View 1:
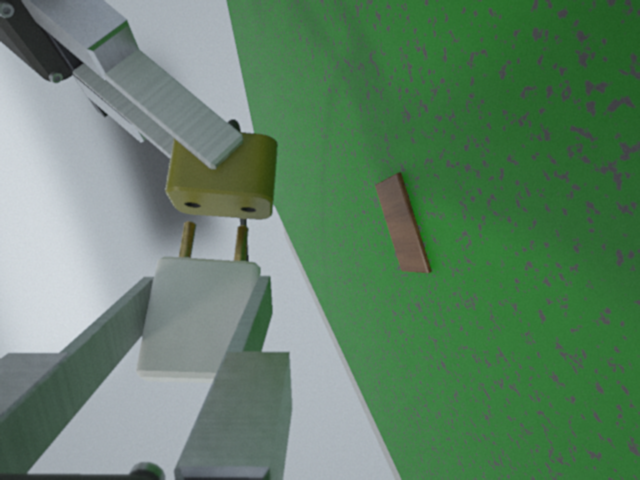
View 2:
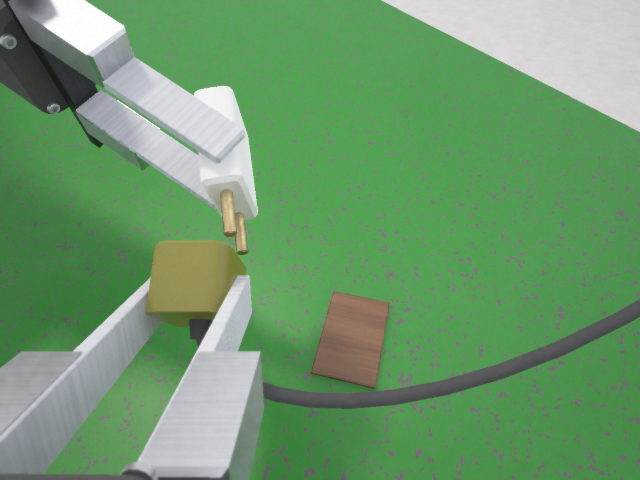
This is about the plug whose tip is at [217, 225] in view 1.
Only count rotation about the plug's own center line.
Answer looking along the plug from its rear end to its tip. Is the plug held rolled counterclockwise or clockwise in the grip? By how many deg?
Clockwise, 9.8 degrees
